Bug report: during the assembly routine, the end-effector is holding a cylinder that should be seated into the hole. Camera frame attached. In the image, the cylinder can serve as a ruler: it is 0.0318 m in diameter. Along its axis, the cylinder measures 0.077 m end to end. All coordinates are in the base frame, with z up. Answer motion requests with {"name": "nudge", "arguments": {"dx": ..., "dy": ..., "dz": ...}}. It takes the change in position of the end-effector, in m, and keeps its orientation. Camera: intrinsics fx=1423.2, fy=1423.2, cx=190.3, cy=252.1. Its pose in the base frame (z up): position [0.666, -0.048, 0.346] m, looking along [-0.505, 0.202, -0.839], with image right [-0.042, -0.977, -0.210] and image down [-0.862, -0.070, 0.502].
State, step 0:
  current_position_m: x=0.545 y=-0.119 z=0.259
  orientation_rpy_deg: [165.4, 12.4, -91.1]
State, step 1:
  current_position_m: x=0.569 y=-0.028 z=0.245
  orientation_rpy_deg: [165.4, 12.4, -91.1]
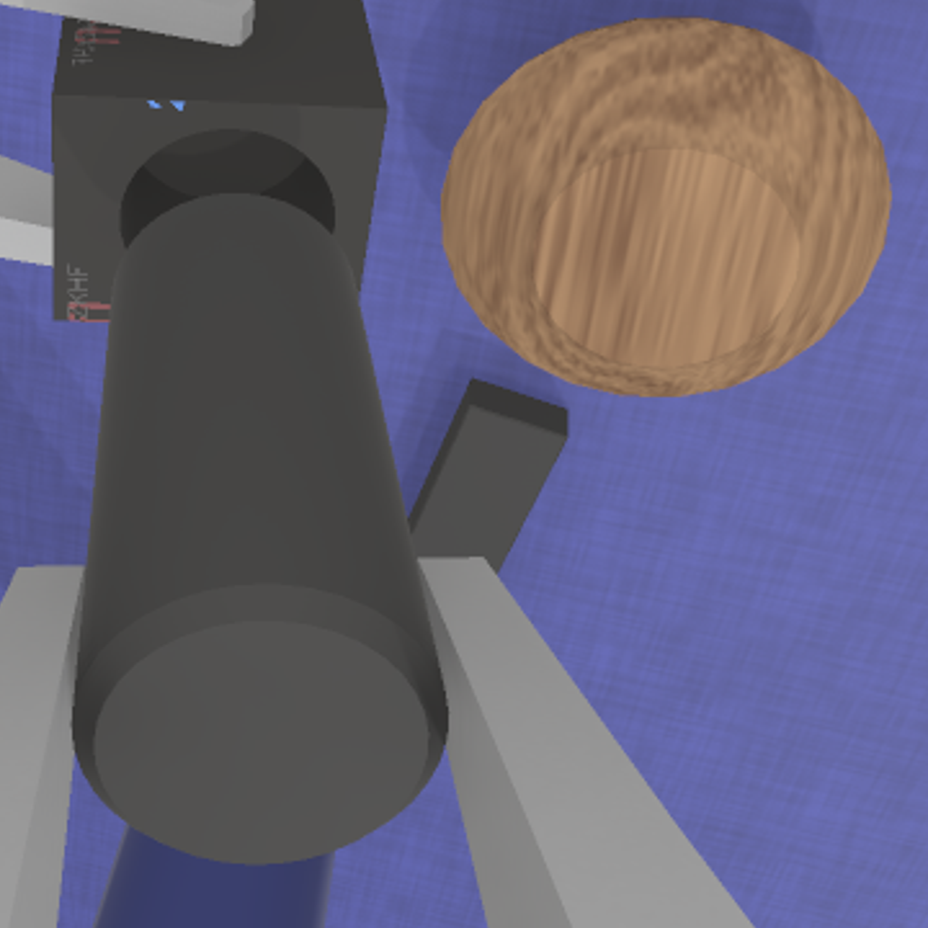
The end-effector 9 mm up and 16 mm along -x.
{"name": "nudge", "arguments": {"dx": -0.016, "dy": 0.000, "dz": 0.009}}

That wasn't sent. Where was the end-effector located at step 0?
x=0.545 y=-0.119 z=0.259
